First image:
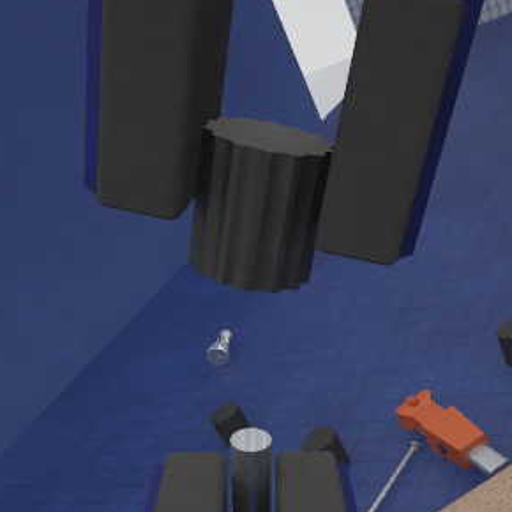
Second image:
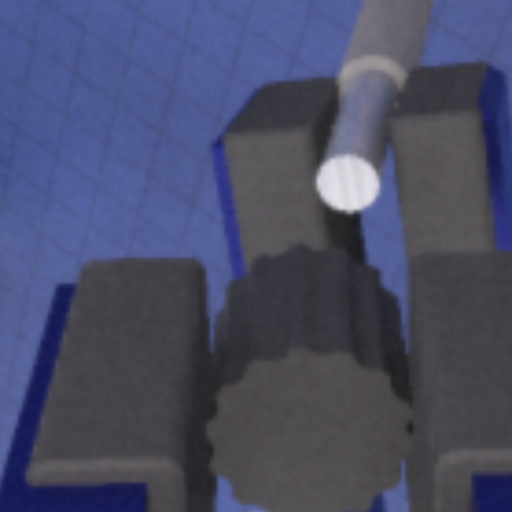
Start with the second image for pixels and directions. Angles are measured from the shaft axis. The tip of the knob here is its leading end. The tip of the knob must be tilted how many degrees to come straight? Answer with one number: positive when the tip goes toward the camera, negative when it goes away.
+4°
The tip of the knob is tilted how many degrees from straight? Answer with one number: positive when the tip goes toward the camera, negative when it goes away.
-4°
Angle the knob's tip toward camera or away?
toward
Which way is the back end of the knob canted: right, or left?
It's canted right.
